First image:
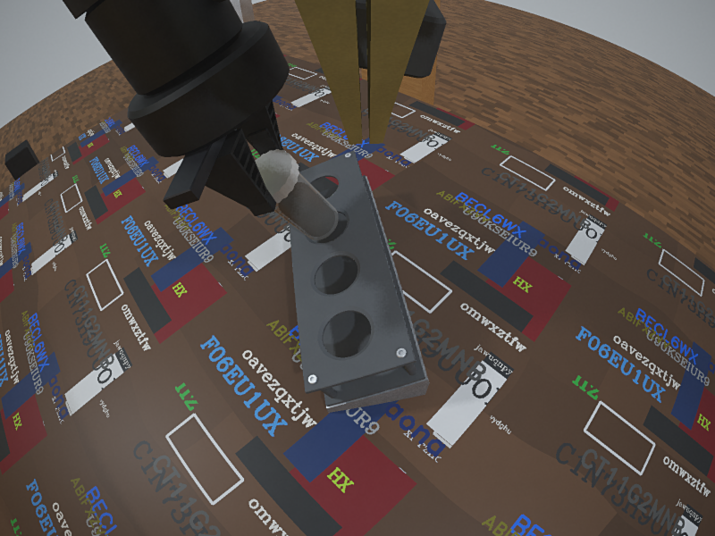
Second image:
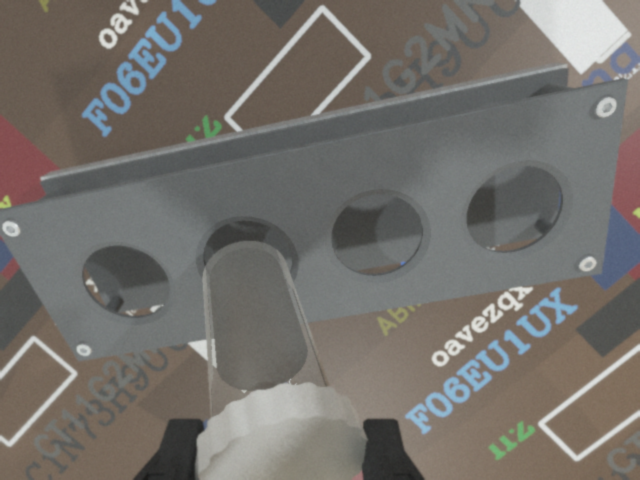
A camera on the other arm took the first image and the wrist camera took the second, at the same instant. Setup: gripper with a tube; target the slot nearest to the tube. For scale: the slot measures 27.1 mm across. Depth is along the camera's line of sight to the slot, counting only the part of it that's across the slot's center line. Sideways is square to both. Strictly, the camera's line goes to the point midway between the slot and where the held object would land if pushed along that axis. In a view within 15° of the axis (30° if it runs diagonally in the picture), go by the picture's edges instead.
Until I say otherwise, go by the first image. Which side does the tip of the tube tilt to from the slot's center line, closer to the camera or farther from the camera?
Farther
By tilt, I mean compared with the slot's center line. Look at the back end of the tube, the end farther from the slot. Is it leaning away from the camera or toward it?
Toward it
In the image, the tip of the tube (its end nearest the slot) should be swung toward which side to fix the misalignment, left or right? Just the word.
left
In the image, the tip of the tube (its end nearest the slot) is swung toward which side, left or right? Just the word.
right
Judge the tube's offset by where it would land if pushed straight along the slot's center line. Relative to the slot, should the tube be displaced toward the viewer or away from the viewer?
Toward the viewer
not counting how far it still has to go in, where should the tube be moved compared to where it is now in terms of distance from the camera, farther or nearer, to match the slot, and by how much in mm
nearer, 1.3 mm
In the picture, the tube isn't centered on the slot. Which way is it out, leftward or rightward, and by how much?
Leftward, 2.0 mm
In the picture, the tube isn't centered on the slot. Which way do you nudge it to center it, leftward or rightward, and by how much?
Rightward, 2.0 mm
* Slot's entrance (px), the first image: (326, 225)
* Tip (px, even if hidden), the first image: (321, 222)
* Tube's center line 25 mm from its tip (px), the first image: (301, 205)
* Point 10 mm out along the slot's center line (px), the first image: (320, 215)
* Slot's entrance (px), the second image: (247, 263)
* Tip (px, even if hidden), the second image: (245, 275)
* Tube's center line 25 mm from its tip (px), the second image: (257, 333)
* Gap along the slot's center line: 3.0 mm
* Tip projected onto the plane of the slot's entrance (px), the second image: (247, 269)
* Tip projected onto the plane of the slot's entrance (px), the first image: (323, 225)
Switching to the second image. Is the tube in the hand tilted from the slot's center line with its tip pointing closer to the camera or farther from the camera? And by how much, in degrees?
1° closer
